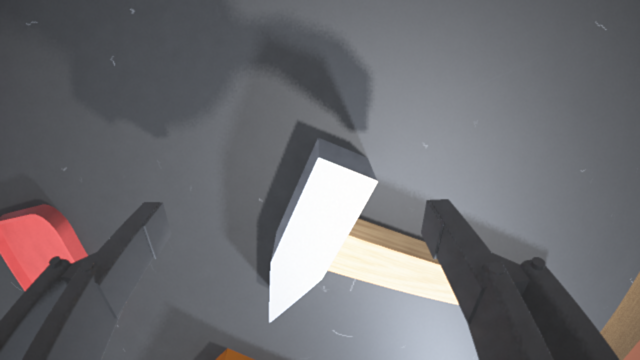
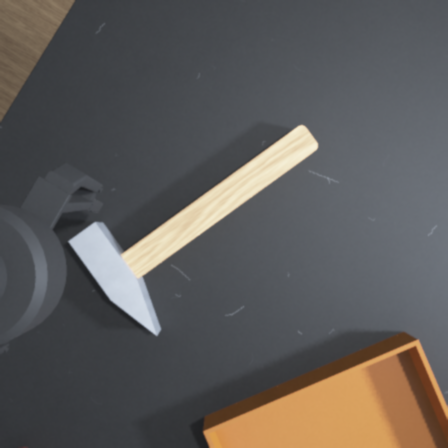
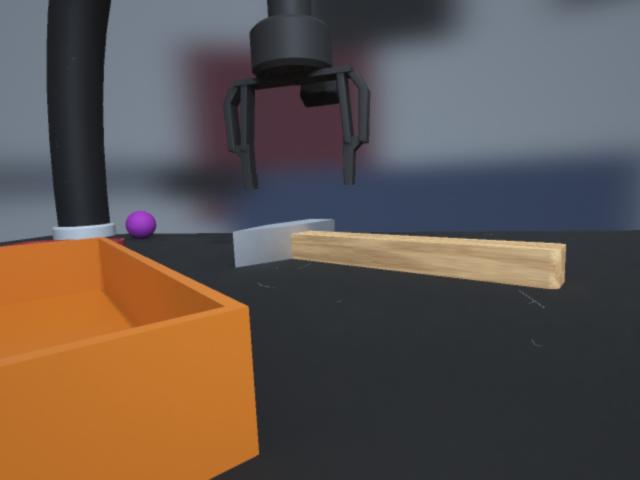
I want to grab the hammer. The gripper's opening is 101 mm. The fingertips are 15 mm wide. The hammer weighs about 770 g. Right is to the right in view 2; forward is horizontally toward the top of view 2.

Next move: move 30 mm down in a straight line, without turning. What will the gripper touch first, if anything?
Nothing
